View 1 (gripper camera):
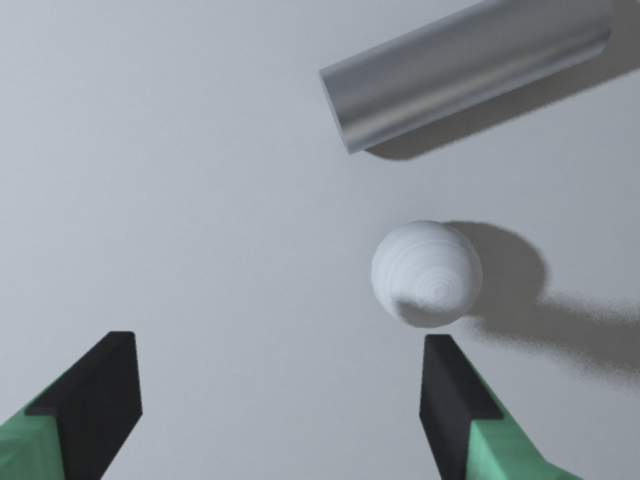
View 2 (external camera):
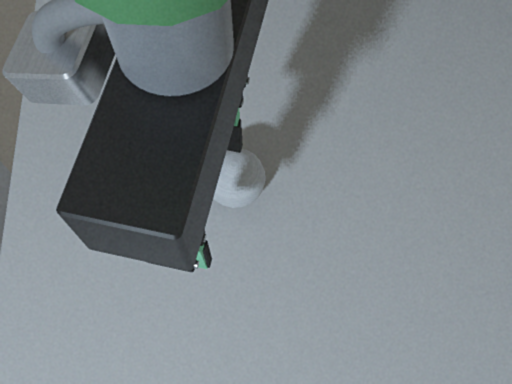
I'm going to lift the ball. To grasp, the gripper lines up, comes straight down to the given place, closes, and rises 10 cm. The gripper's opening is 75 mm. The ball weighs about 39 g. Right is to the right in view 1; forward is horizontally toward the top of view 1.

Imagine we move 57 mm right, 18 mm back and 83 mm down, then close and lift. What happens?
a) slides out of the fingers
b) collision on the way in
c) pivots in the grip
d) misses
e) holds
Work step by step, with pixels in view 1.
Open fingertips: (338, 313) and (500, 315)
Their height above the table: 30 mm
Way in: clear.
The fingers overlap it by 18 mm from their tips.
Width at the pads: 45 mm
Once gripped, the pads press on it about 20° from head-on.
Weight: about 39 g
Center of mass: (424, 273), 15 mm horizontally from the middle of where it's gripped
The pads can hold that.
Answer: e

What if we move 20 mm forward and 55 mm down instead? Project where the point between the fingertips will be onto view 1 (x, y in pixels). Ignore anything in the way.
(292, 249)

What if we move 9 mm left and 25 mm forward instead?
(244, 286)

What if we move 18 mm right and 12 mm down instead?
(345, 351)

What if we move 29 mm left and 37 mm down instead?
(208, 318)

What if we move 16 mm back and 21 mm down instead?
(287, 384)

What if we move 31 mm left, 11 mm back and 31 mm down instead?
(198, 355)

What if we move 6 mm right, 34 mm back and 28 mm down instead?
(307, 420)
